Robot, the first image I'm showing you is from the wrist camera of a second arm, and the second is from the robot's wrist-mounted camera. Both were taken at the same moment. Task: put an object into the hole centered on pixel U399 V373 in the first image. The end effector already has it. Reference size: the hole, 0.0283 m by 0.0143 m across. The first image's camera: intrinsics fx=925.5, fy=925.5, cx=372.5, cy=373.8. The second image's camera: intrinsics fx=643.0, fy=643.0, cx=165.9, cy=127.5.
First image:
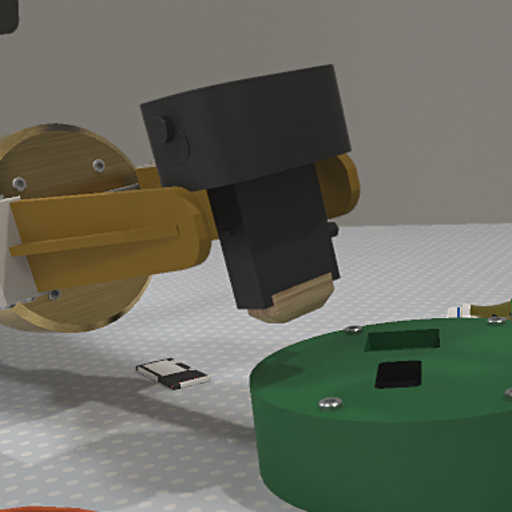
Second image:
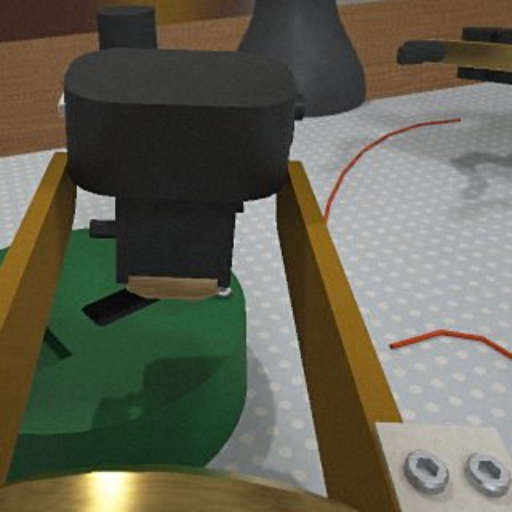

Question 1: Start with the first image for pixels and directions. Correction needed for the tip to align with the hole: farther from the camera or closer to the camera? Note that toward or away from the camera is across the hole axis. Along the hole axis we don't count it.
Closer
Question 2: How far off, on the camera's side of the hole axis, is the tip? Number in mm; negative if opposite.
-3.6
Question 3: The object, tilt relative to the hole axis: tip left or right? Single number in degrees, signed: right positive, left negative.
8
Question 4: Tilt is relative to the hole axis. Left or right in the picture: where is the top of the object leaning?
Left
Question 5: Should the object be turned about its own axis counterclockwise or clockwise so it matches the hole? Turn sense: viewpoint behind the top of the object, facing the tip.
Counterclockwise
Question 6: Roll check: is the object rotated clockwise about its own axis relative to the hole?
Yes
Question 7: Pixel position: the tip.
(295, 314)
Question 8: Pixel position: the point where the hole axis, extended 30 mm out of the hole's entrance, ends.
(392, 279)
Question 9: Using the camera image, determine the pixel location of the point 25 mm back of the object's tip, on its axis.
(276, 235)
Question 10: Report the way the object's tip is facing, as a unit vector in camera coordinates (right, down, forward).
[0.21, 0.94, 0.28]
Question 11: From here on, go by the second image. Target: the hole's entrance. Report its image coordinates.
(124, 302)
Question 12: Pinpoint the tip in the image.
(172, 289)
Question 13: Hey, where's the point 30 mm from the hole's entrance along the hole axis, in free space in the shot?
(117, 226)
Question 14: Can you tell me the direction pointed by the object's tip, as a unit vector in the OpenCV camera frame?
[-0.02, 0.90, 0.44]
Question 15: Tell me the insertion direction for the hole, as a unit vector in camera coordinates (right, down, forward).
[0.05, 0.94, 0.34]
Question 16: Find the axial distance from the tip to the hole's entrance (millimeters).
21.0
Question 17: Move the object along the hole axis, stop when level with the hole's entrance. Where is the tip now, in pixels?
(176, 346)
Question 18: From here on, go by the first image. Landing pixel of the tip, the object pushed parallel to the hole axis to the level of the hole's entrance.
(302, 379)
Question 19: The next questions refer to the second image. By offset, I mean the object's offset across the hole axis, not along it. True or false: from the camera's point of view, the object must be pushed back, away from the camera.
True
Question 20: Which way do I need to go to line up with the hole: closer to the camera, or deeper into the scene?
Deeper into the scene.
